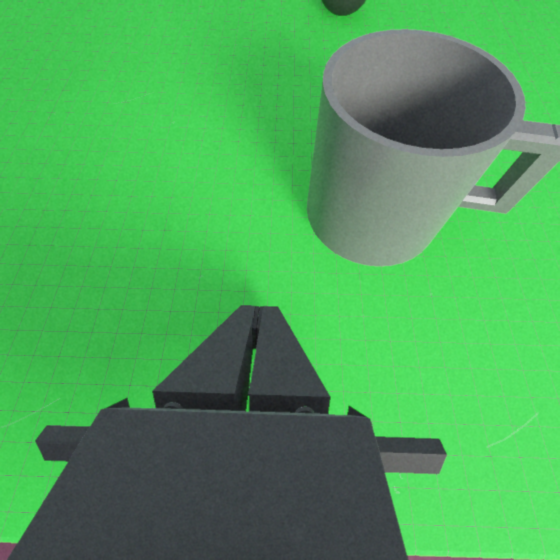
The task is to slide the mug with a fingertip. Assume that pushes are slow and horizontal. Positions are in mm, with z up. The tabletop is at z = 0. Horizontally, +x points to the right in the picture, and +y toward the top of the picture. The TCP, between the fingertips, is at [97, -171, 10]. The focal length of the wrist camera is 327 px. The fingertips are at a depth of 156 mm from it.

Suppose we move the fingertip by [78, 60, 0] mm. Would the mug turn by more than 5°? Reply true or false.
true

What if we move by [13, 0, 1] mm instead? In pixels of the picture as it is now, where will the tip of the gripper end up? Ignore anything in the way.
[286, 315]

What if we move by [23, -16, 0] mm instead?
[308, 349]

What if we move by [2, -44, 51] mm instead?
[255, 400]
